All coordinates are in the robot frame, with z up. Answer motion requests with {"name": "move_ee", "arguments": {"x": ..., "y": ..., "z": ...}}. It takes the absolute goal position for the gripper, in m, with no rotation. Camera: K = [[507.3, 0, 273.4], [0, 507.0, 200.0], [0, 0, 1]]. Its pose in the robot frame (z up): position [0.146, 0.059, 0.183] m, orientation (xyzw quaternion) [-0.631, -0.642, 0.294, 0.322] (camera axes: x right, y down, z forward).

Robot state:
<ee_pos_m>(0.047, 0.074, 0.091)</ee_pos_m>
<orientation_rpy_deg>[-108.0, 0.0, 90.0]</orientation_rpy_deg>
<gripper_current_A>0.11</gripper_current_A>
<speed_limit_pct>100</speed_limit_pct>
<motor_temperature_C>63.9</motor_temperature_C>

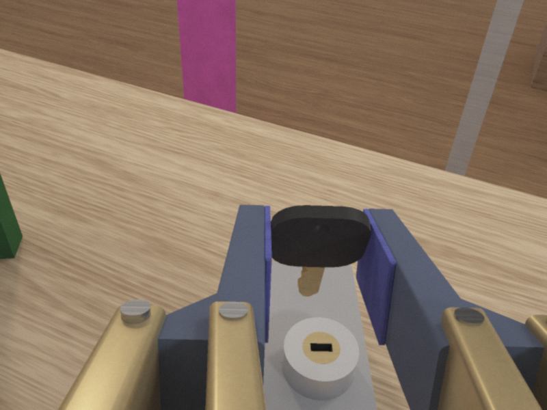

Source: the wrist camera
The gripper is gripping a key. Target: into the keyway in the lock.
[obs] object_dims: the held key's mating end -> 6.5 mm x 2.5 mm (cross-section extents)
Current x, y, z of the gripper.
(0.047, 0.074, 0.091)
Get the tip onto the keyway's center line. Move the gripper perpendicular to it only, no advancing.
{"name": "move_ee", "arguments": {"x": 0.049, "y": 0.081, "z": 0.091}}
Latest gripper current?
0.11 A
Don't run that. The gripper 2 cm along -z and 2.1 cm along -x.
{"name": "move_ee", "arguments": {"x": 0.026, "y": 0.074, "z": 0.071}}
